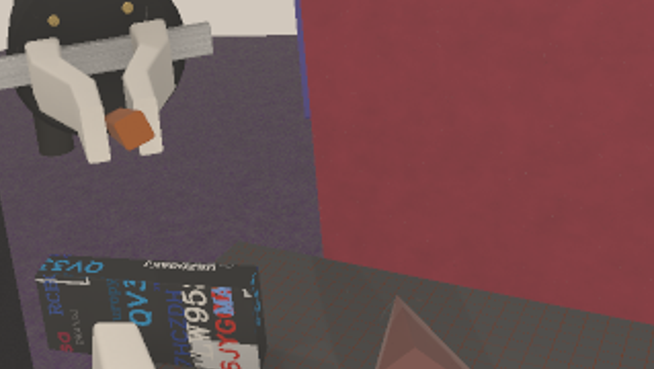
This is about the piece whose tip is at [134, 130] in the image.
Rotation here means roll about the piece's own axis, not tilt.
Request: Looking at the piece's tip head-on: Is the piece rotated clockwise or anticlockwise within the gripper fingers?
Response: anticlockwise
